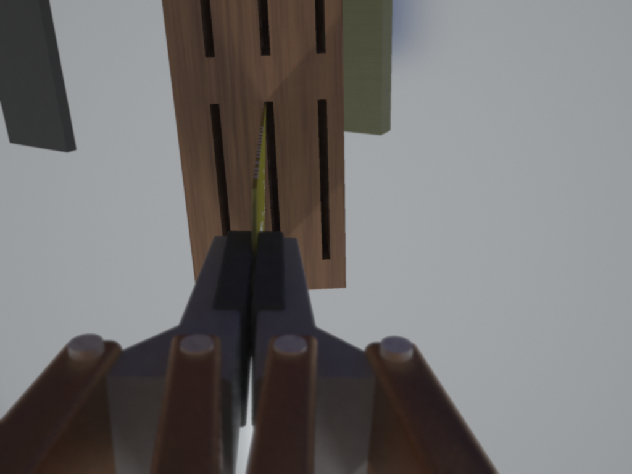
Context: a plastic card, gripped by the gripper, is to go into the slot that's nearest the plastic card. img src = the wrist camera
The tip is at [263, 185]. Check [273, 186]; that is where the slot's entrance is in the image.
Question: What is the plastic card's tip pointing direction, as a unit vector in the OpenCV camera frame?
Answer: [-0.05, -0.38, 0.92]

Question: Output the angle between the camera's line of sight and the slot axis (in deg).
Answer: 18 degrees

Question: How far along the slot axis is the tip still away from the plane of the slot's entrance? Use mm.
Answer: 0.2 mm

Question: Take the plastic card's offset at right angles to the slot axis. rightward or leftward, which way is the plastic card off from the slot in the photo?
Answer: leftward

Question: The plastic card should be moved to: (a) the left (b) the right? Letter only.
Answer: b

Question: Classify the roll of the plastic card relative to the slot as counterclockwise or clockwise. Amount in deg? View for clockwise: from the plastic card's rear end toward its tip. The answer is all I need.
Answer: Clockwise, 4 degrees

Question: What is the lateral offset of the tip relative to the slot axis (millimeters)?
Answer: 3.3 mm
